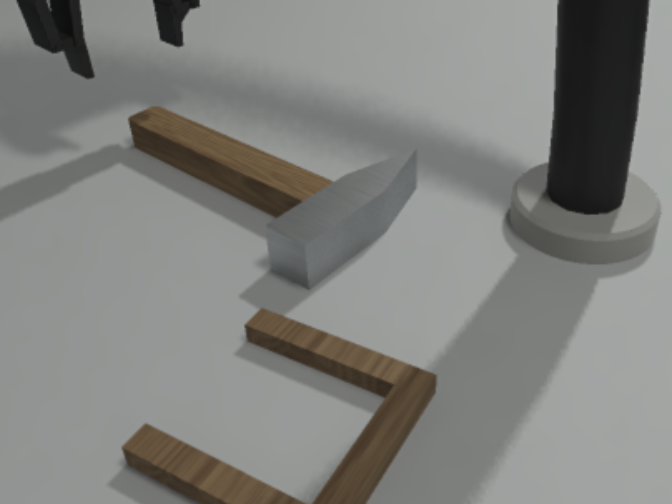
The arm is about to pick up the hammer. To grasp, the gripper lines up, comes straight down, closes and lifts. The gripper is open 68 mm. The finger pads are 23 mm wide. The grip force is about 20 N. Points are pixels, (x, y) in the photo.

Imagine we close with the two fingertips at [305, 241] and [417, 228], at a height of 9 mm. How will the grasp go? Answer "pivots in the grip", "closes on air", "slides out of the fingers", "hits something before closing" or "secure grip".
hits something before closing
